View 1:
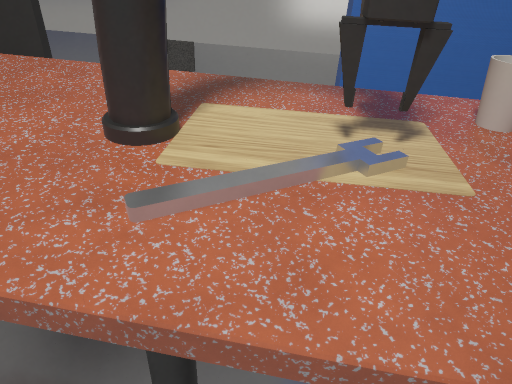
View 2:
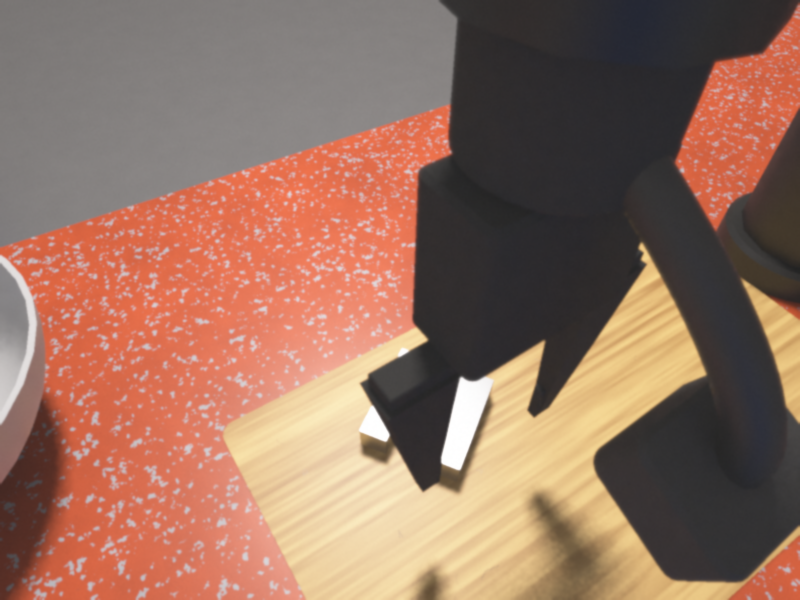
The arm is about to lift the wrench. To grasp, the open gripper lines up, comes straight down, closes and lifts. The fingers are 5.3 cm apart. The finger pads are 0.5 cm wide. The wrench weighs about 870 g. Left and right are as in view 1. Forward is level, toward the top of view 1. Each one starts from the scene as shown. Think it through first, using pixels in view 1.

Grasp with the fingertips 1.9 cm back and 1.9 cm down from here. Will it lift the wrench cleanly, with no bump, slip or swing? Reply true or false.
Open fingertips: [352, 128] and [400, 132]
Their height above the table: 2.7 cm
Way in: clear.
Between the pads: nothing. They close 1.3 cm short of it.
Answer: false

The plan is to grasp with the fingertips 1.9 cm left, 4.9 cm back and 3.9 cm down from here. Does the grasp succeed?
Open fingertips: [338, 155] and [387, 159]
Their height above the table: 0.7 cm
Way in: a finger hits the wrench at [389, 155].
Answer: No.
